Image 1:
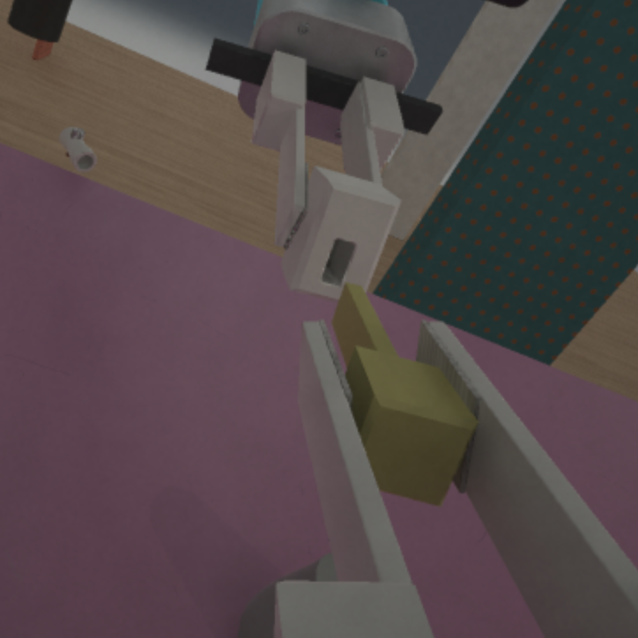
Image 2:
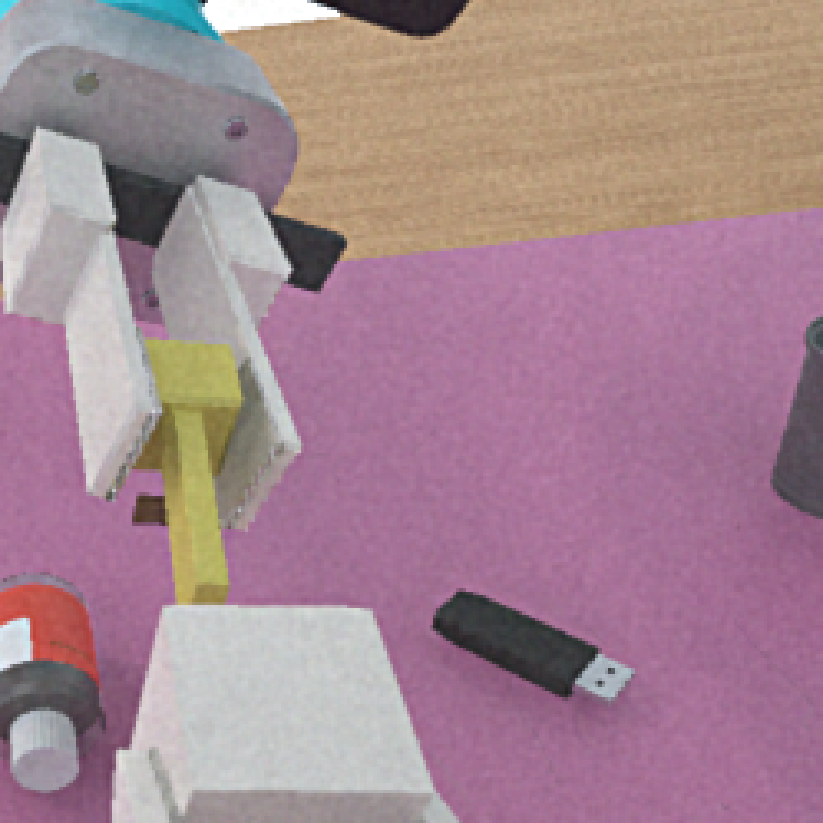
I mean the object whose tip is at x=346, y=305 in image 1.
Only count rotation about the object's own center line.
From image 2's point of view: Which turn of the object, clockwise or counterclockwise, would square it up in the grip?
clockwise

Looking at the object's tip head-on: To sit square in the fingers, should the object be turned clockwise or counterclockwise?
clockwise

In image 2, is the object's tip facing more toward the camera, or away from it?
toward

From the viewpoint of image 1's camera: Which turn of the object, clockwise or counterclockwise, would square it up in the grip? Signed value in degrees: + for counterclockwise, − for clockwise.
14.4

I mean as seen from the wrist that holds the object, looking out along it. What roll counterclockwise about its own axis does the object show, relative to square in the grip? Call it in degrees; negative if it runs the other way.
-14.4
